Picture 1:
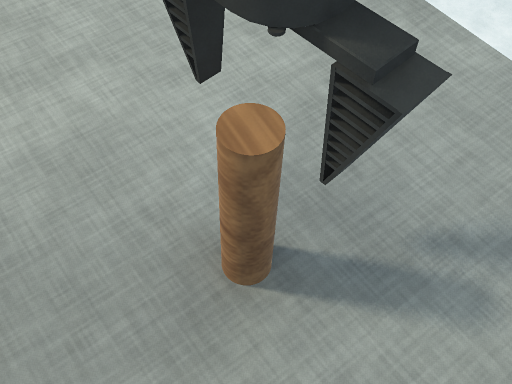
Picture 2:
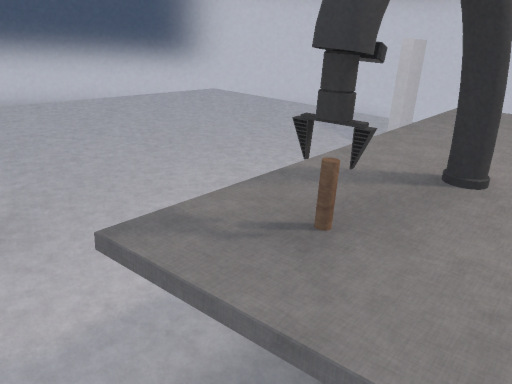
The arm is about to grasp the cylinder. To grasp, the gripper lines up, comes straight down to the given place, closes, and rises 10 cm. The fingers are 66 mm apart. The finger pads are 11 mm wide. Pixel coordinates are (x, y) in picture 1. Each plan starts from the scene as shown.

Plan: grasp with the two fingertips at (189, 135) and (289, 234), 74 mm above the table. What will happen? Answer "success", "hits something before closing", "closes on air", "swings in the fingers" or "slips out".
success

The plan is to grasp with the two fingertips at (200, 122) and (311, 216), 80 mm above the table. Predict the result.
It's held firmly, and lifts cleanly.

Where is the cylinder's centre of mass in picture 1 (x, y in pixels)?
(248, 206)

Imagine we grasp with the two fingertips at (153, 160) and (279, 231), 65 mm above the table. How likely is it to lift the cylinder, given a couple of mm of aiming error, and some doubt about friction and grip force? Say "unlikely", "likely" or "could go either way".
could go either way

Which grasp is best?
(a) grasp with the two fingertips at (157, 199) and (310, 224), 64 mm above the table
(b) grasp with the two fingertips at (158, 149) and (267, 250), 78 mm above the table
(a)

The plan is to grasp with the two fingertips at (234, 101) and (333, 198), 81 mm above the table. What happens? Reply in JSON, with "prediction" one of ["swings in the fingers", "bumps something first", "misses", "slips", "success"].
{"prediction": "slips"}

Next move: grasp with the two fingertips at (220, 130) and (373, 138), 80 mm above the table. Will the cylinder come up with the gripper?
No.

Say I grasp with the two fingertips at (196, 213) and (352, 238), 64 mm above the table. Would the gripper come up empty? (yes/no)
yes

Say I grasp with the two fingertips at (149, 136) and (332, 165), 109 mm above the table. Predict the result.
The fingers miss it, and close on air.

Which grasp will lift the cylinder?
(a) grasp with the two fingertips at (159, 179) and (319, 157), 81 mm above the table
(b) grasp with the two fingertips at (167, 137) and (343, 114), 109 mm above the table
(a)
